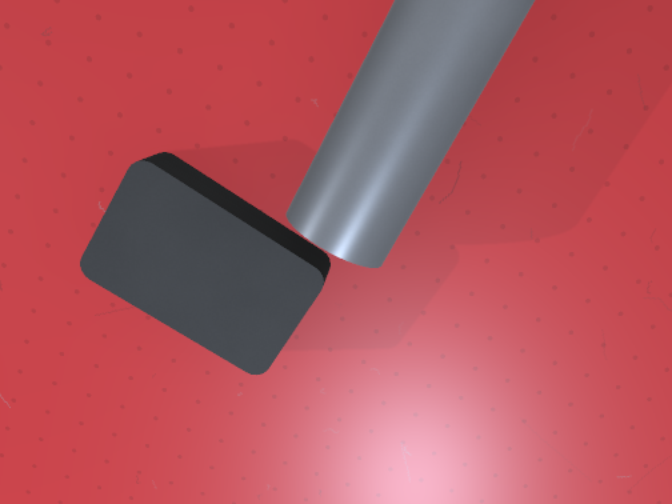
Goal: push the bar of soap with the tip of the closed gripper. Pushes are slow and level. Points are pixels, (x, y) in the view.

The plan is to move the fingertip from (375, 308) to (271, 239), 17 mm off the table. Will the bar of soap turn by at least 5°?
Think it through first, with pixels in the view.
In the view, it goes mostly left.
The center of mass is at (210, 264). Projected to the push's height, it's at (207, 268).
The push's line passes above the center of mass.
Pushing left, above the center of mass, turns it counterclockwise.
Answer: Yes.
